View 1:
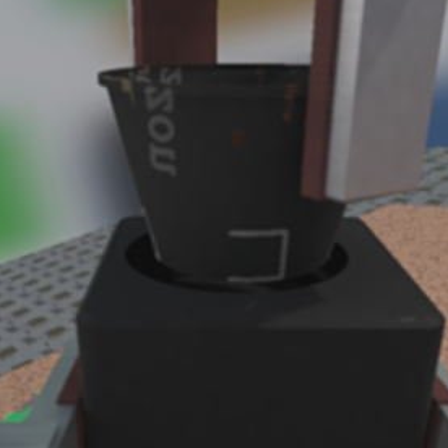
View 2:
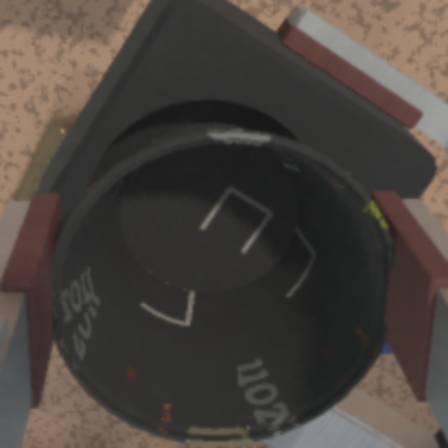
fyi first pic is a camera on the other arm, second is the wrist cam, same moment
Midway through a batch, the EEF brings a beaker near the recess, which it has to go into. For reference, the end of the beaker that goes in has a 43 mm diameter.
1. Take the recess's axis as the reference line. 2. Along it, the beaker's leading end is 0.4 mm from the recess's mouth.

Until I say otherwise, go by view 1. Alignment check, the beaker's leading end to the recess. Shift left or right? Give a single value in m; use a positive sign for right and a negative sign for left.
-0.0014
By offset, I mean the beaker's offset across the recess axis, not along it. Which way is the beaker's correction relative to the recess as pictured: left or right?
Left
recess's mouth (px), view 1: (236, 250)
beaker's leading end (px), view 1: (241, 249)
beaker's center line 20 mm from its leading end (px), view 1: (243, 169)
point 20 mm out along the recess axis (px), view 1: (238, 170)
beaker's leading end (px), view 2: (209, 211)
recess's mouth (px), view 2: (205, 215)
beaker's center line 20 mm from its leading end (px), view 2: (215, 249)
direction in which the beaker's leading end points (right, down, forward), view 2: [-0.05, -0.35, 0.93]
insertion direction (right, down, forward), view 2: [-0.05, -0.34, 0.94]
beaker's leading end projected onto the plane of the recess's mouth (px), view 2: (209, 211)
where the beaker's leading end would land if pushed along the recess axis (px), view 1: (241, 251)
